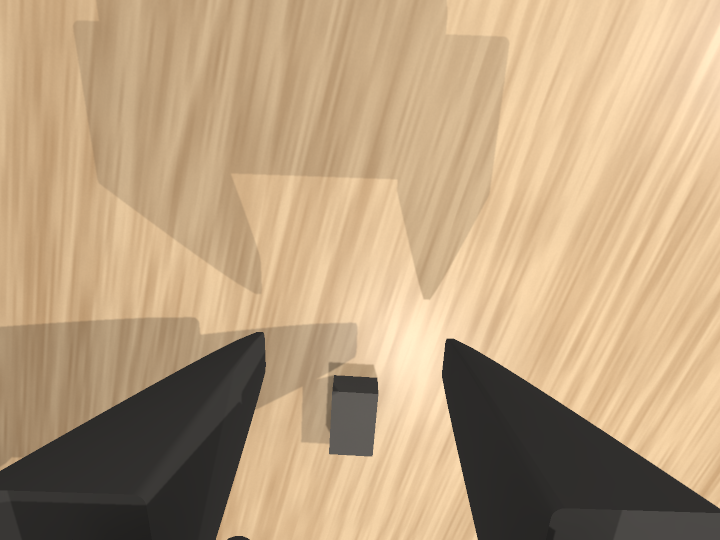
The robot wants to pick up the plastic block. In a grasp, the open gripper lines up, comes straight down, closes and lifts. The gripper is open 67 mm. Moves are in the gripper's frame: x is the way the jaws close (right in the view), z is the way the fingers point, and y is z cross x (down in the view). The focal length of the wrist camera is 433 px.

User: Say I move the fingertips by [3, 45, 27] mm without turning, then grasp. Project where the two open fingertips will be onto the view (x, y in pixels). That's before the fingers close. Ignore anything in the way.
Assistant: [288, 407] and [431, 411]

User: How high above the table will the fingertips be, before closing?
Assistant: 3 mm

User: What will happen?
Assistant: It's held firmly, and lifts cleanly.
